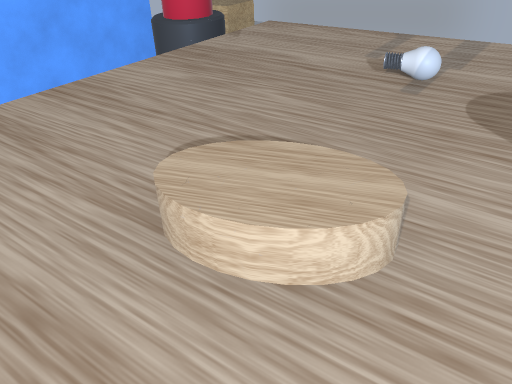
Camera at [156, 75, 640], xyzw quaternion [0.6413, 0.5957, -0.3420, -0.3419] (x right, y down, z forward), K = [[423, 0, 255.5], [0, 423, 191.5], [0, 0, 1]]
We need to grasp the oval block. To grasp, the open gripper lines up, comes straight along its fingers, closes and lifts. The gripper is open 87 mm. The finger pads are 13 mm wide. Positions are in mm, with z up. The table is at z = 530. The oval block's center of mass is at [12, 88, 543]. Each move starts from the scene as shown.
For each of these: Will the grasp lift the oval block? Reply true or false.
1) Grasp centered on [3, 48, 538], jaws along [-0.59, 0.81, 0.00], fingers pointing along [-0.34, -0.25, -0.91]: false
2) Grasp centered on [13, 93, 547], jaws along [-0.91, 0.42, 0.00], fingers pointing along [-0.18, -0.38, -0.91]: true
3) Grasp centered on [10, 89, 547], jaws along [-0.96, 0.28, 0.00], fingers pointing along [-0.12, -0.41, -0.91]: true
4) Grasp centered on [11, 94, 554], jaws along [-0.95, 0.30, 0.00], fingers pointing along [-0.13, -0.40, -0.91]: true
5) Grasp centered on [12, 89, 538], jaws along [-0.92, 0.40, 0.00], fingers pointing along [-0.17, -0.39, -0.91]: true
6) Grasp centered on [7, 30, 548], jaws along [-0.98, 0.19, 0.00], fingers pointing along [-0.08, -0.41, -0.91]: false
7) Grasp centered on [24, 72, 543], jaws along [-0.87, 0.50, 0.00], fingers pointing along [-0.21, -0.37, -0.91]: false
